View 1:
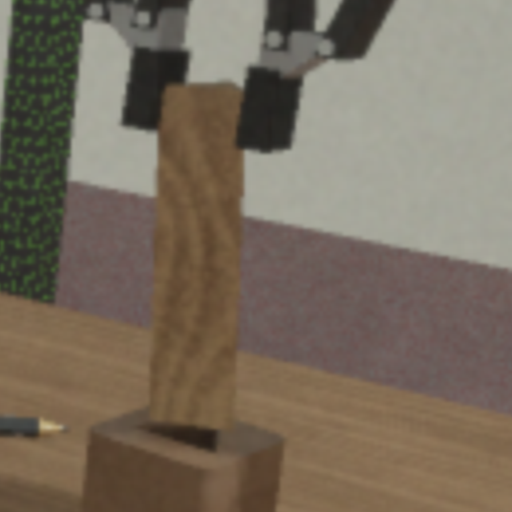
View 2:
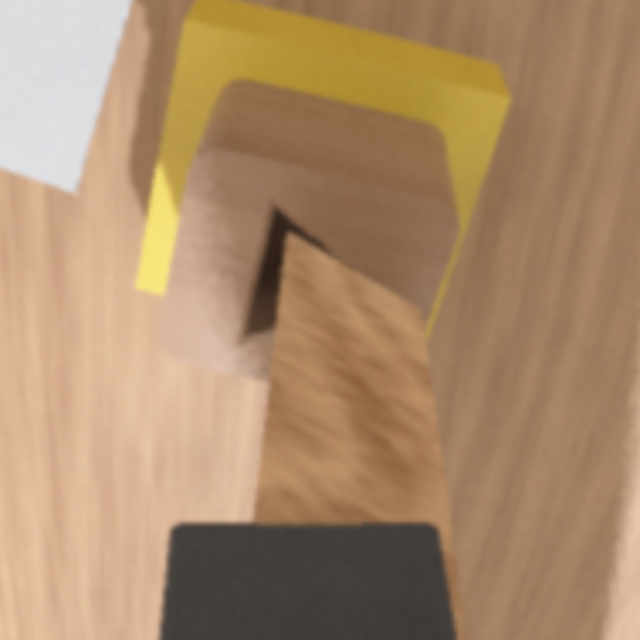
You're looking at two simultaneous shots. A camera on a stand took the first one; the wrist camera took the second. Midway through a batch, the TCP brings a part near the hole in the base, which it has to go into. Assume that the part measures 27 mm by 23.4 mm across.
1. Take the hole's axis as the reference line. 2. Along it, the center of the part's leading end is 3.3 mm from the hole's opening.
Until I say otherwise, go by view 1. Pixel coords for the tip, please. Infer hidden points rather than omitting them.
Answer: x=200, y=419

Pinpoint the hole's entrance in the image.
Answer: x=188, y=433

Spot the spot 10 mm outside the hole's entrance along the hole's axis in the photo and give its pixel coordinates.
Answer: x=192, y=402

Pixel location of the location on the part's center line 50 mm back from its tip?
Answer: x=206, y=258

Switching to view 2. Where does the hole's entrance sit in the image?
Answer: x=302, y=287

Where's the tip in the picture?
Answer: x=330, y=305

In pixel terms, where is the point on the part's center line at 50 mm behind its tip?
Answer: x=326, y=474

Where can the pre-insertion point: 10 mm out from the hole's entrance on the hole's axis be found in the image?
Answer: x=298, y=317

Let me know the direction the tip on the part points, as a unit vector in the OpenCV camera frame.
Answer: [0.07, -0.43, 0.90]

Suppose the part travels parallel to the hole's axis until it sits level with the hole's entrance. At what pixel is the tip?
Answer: x=331, y=295

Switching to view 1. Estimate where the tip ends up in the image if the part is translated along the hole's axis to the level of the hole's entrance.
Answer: x=199, y=430

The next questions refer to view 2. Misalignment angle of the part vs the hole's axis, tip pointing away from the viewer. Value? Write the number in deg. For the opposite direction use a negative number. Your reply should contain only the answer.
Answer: 5.6

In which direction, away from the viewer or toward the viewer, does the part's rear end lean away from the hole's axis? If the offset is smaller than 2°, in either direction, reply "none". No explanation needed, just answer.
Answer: Toward

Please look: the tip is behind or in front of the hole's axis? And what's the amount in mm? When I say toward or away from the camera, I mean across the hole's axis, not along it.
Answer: Behind, 1 mm

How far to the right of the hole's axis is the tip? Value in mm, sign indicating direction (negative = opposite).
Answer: 5

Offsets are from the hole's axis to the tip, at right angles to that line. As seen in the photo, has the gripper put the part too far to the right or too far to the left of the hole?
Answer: It has put it too far to the right.

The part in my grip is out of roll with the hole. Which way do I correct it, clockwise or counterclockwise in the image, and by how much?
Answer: Clockwise, by 11.6°.

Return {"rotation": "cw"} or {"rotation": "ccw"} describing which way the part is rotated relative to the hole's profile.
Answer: {"rotation": "ccw"}

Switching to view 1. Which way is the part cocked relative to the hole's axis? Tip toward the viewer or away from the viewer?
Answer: Toward

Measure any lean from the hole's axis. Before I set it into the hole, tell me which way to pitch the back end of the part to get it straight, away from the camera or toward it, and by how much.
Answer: Toward the camera by 3.1°
